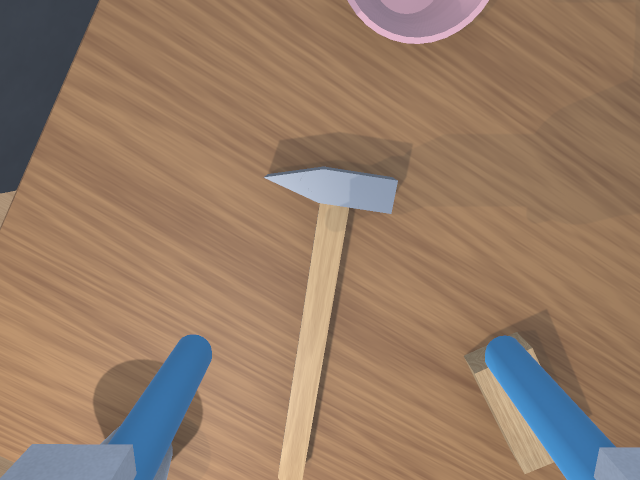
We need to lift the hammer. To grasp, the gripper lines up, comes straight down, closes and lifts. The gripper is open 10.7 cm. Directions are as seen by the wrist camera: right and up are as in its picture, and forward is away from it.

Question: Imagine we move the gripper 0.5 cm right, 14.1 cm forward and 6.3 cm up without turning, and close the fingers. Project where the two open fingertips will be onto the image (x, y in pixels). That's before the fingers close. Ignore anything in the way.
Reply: [268, 214] and [415, 214]

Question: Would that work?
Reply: Yes.

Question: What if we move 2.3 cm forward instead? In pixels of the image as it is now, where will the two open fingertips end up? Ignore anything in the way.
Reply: [225, 337] and [463, 338]

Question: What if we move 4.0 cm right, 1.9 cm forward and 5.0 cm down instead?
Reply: [313, 453] and [557, 454]

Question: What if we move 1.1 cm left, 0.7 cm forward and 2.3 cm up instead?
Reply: [190, 292] and [451, 293]

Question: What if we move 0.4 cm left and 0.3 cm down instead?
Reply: [202, 360] and [474, 361]
